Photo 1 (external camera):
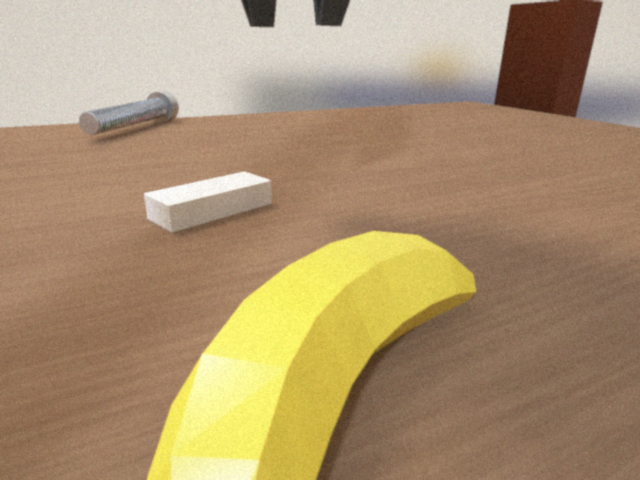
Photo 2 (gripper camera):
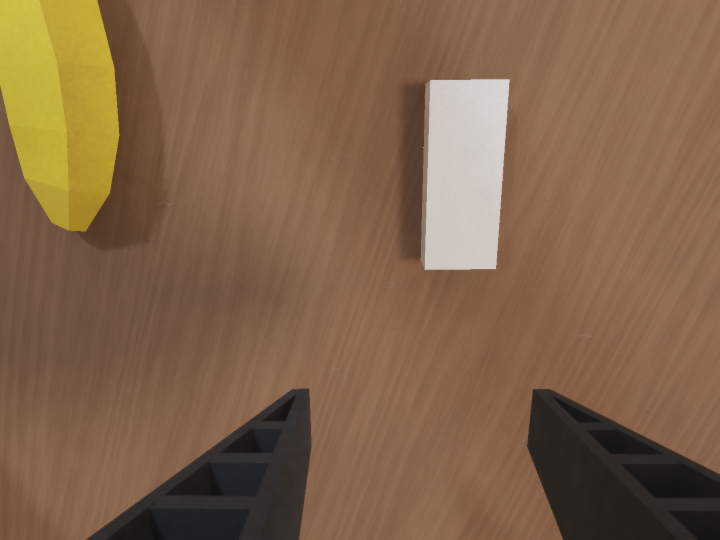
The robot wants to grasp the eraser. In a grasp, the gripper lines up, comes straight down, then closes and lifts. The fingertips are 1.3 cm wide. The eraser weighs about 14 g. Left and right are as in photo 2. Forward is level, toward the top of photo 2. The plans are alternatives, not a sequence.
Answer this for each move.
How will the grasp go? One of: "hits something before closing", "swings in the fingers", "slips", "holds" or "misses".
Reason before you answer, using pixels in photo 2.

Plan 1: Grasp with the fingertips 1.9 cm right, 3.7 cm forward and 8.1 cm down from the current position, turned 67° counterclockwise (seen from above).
Open fingertips: [428, 238] and [483, 118]
Their height above the table: 0.5 cm
Way in: a finger hits the eraser at [505, 125].
Answer: hits something before closing

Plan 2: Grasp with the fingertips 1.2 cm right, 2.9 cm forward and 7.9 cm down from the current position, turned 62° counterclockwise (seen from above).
Open fingertips: [403, 261] and [466, 148]
Their height above the table: 0.7 cm
Way in: a finger hits the eraser at [488, 158].
Answer: hits something before closing
